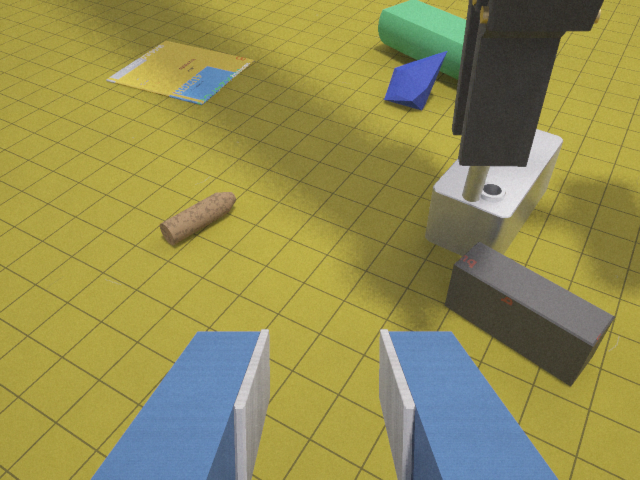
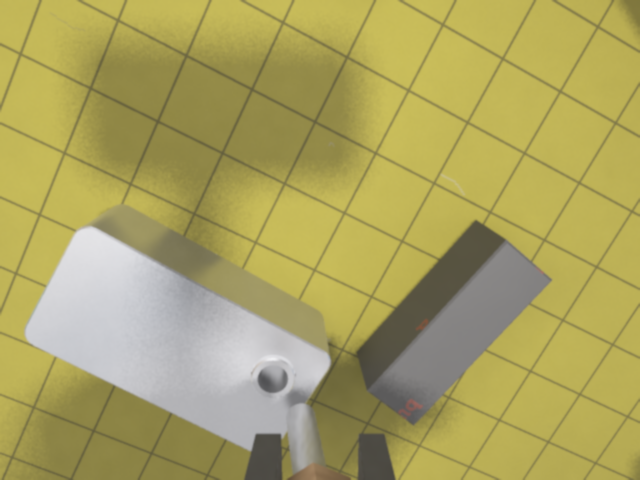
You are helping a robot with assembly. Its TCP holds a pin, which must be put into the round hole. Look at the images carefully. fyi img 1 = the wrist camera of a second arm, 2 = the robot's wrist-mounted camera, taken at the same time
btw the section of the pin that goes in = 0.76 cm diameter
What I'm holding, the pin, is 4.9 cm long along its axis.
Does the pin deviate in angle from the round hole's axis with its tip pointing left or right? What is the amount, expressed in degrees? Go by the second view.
4 degrees left
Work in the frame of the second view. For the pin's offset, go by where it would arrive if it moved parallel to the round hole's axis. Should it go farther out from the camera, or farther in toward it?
Farther in toward the camera, 9.9 mm.
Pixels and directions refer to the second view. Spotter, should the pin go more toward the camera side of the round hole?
Yes
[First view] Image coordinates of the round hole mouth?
(492, 189)
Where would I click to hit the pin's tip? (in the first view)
(471, 195)
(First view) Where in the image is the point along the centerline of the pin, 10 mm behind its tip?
(476, 177)
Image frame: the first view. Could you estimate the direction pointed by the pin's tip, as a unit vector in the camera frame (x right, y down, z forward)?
[-0.02, 0.67, 0.74]
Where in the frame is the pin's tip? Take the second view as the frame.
(300, 416)
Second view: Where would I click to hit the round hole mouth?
(272, 379)
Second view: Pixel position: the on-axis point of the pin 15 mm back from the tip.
(306, 450)
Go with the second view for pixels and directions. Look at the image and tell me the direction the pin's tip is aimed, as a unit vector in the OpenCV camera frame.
[-0.12, -0.22, 0.97]
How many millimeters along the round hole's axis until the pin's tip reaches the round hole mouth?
1.8 mm
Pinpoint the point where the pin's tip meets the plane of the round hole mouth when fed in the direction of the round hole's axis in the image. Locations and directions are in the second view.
(300, 413)
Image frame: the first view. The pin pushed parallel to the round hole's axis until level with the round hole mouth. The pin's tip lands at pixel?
(470, 199)
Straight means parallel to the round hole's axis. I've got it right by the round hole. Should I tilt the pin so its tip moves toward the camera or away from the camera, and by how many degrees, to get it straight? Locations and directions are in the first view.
Tip toward the camera, 3°
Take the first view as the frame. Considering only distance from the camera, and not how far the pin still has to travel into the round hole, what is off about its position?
It is too close to the camera
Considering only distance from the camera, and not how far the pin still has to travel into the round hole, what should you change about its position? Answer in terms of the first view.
Move it farther from the camera
